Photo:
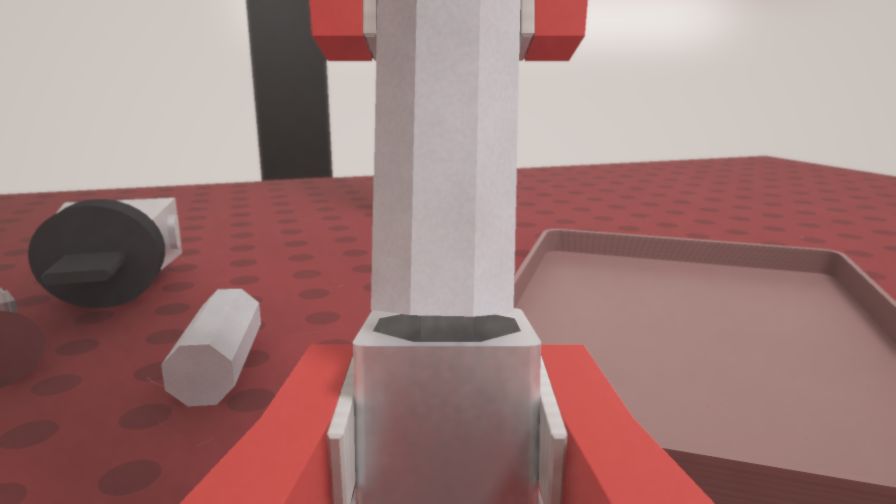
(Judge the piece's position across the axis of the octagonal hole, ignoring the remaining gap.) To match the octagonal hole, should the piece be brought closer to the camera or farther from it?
Closer
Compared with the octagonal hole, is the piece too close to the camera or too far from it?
Too far
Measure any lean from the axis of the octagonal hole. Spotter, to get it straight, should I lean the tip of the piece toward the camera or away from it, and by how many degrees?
Away from the camera, 6°
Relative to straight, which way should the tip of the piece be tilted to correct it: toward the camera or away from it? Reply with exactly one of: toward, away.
away
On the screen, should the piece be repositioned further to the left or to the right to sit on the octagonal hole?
It should be repositioned further to the right.
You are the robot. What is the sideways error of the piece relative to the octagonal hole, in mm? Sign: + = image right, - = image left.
-1 mm
